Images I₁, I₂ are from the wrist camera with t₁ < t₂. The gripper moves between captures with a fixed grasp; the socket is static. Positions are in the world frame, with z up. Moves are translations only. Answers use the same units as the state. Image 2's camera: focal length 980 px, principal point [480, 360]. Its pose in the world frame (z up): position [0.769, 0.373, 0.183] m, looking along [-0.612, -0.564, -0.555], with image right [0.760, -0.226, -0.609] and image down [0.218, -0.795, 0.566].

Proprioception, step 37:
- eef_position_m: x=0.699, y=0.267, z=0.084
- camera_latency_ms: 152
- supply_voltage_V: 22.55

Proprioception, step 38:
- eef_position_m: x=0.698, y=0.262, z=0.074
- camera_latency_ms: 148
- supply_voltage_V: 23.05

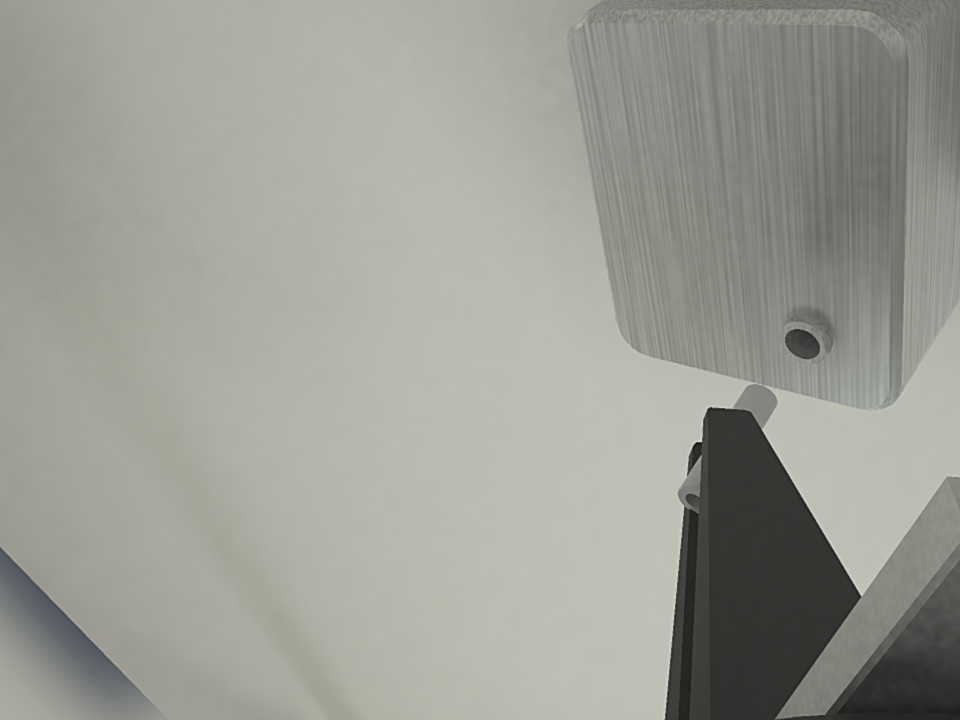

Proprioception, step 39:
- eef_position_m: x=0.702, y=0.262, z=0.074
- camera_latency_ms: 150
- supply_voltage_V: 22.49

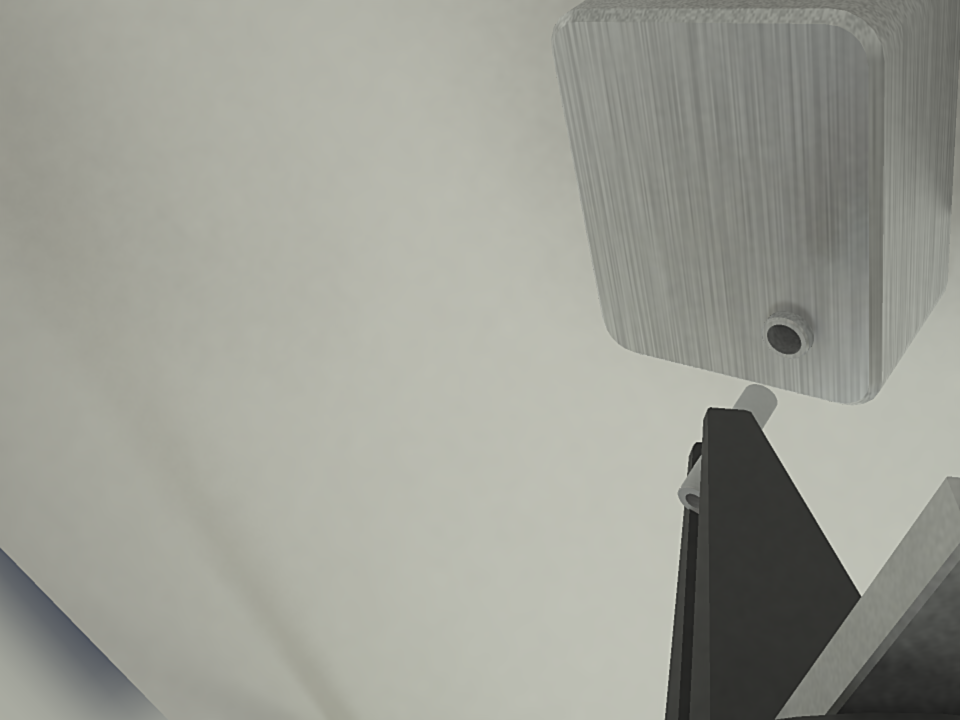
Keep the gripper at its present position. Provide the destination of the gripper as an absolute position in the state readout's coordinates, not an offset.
x=0.702, y=0.262, z=0.074
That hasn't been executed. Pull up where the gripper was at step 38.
x=0.698, y=0.262, z=0.074
